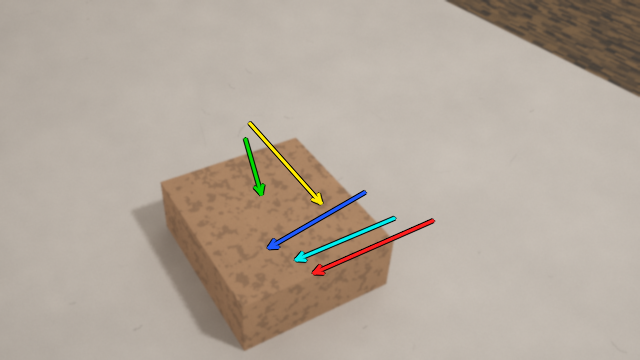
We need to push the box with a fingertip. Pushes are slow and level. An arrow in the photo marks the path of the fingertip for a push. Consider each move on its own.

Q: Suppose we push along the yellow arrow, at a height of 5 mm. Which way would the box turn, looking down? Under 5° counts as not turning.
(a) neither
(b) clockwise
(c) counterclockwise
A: b

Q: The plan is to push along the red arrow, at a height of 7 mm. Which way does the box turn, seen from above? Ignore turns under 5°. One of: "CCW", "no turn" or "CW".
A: CW
